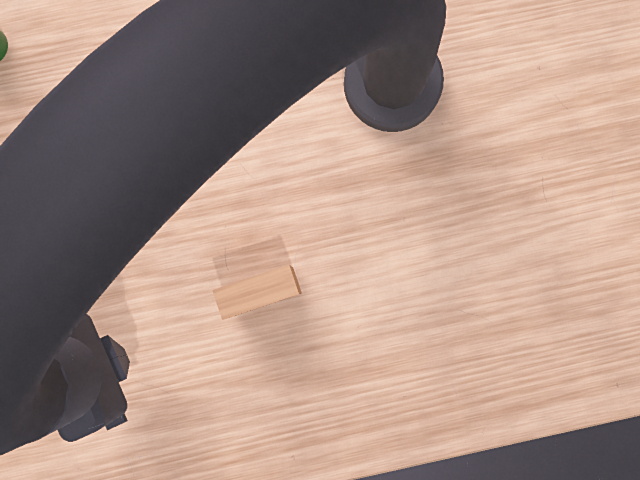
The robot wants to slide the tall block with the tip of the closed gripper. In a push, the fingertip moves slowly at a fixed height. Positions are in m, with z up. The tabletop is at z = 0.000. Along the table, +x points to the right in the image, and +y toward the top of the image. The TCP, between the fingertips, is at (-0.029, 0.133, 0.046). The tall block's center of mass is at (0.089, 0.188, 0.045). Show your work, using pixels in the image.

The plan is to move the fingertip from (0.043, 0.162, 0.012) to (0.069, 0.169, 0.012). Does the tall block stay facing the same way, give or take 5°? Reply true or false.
Center of mass: (260, 291)
Path: (212, 320) to (241, 313)
Looking along the push, its line passes 0.014 m right of the center of mass.
Pushing on the right turns it counterclockwise.
Answer: false
